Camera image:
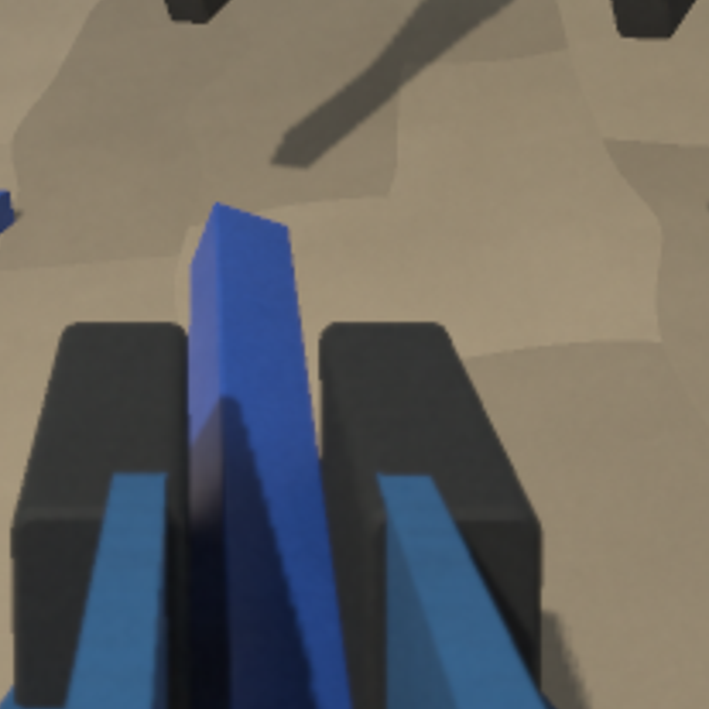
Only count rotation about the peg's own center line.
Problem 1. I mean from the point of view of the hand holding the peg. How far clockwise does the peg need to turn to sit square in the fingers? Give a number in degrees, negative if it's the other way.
-20.1

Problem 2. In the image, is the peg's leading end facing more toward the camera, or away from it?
Away
